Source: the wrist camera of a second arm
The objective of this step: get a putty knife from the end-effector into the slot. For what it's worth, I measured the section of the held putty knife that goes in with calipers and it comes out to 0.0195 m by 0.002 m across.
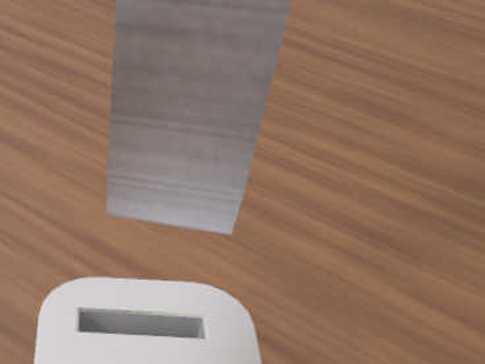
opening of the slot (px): (141, 323)
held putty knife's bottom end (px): (168, 222)
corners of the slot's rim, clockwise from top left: (79, 309), (203, 316), (206, 337), (78, 330)
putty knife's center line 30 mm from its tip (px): (198, 23)
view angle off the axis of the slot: 42°
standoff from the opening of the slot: 23.8 mm
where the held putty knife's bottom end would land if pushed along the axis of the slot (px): (148, 326)
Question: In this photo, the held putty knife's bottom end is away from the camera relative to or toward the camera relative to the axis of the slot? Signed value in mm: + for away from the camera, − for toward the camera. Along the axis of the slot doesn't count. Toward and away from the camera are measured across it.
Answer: -0.6
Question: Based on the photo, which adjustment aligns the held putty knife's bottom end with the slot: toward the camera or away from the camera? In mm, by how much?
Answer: away, 0.6 mm
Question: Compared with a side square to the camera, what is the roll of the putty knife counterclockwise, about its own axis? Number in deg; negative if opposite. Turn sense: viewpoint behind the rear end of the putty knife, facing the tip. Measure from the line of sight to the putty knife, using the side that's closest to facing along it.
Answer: -3
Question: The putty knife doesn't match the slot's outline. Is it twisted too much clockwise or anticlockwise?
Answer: clockwise
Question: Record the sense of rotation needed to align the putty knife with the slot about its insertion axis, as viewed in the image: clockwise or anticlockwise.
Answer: anticlockwise
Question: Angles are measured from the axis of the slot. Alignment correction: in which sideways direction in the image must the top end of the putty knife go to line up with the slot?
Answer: Right
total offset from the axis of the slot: 1.5 mm
